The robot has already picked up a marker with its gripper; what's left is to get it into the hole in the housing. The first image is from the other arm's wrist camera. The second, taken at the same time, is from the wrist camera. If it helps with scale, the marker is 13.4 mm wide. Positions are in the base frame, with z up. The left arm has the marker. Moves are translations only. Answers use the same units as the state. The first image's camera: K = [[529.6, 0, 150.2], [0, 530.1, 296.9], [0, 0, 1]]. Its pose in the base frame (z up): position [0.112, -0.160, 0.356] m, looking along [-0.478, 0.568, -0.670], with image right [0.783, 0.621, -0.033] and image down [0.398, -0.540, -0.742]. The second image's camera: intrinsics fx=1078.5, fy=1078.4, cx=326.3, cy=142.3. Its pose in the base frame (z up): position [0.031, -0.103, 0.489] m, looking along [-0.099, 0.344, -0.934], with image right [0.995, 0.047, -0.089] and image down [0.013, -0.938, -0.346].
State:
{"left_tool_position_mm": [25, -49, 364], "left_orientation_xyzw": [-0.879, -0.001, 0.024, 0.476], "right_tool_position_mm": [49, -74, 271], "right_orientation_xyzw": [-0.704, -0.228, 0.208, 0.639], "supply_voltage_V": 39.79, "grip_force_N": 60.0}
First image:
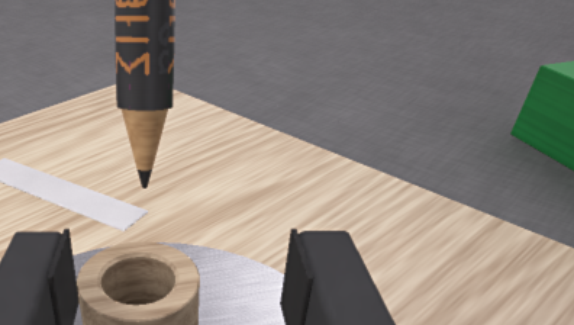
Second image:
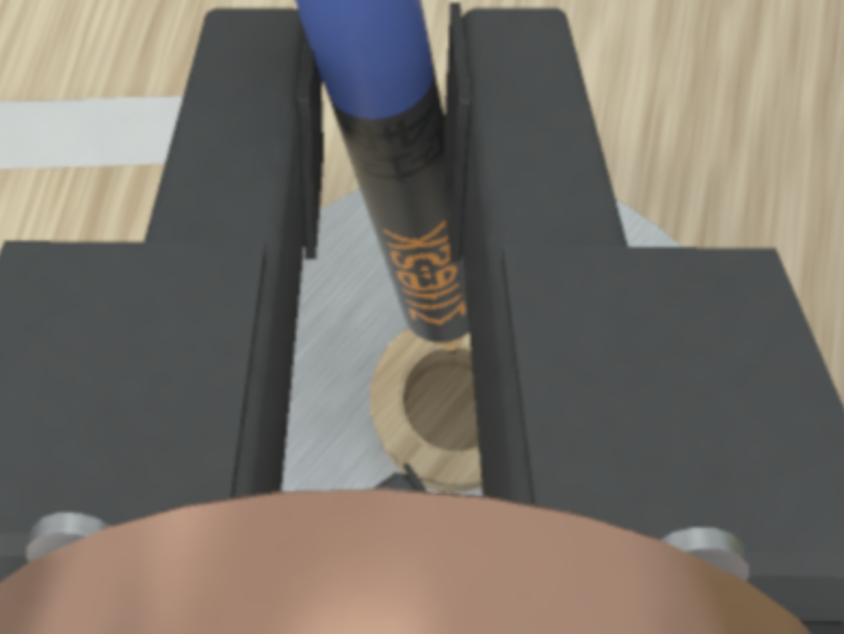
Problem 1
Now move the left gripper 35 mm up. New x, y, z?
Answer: [25, -49, 399]
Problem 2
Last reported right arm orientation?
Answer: [-0.704, -0.228, 0.208, 0.639]
